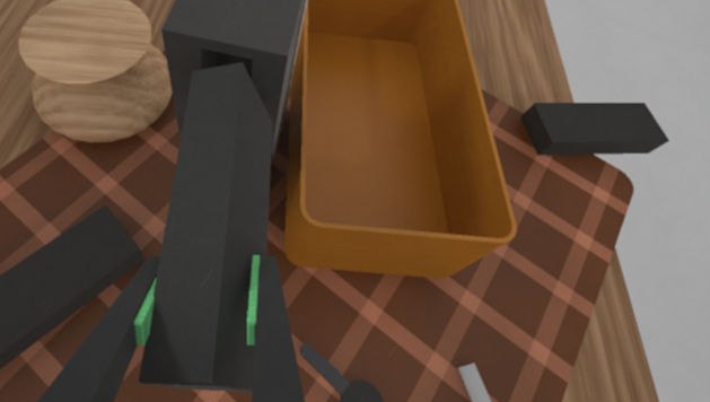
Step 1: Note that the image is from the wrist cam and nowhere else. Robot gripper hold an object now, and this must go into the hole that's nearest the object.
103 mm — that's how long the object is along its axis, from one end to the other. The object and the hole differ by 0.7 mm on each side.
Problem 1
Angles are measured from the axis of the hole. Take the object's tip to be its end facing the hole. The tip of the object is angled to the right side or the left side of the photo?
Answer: It is angled to the left side.
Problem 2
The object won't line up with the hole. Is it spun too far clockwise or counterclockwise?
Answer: It's spun 21.5° too far counterclockwise.
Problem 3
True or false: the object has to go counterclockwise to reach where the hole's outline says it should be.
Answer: False.
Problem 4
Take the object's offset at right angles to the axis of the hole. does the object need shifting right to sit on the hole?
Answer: no
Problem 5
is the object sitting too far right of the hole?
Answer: yes
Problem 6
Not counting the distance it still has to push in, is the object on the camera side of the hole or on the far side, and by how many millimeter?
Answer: On the camera side, 9 mm.
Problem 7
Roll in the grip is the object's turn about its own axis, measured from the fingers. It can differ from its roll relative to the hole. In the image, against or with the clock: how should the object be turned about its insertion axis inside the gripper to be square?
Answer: with the clock
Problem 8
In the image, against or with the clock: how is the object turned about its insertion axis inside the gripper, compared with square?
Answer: against the clock
